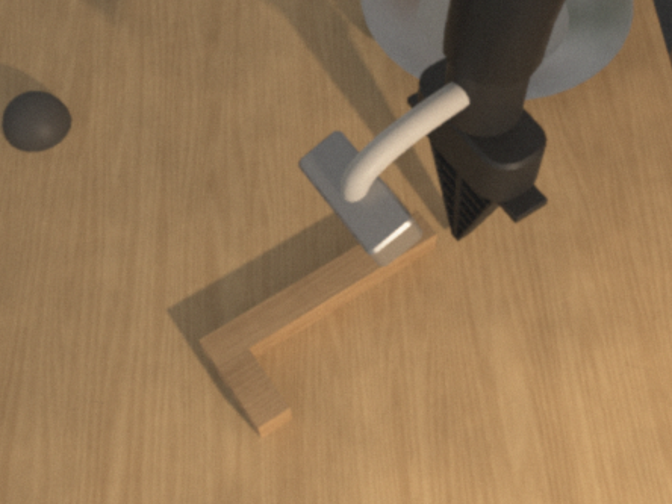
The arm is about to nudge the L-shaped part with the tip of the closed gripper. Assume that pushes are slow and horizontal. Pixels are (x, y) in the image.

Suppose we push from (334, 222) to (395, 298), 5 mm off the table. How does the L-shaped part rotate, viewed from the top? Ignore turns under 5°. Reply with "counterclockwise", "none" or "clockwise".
clockwise
